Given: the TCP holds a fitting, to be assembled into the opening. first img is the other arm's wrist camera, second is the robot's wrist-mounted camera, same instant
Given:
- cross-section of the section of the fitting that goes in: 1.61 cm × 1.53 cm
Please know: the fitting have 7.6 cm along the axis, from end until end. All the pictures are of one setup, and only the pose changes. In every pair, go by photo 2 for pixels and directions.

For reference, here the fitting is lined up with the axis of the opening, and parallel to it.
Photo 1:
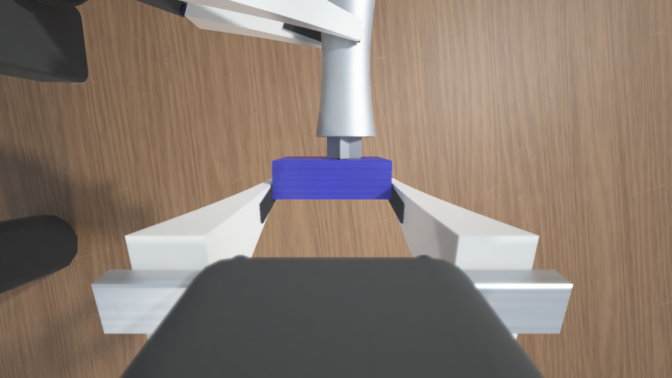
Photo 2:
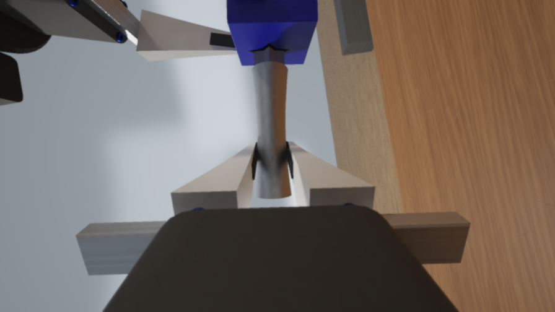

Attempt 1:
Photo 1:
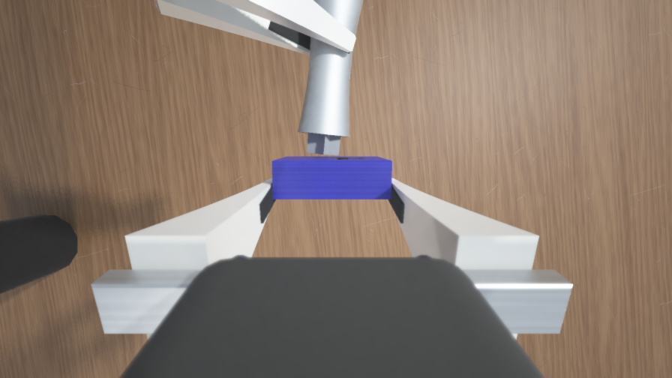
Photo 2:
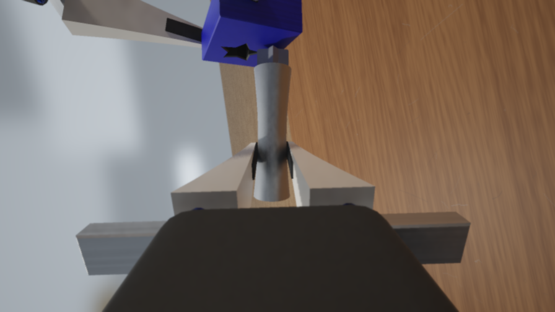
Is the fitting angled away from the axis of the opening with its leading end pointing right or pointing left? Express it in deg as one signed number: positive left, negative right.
-1.8
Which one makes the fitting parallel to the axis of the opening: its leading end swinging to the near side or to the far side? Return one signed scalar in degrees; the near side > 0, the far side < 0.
-5.2
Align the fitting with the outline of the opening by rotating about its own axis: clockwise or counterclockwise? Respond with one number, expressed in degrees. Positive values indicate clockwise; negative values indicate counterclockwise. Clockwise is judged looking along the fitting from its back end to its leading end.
23.6
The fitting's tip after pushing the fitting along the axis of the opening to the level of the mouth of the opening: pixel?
(272,48)
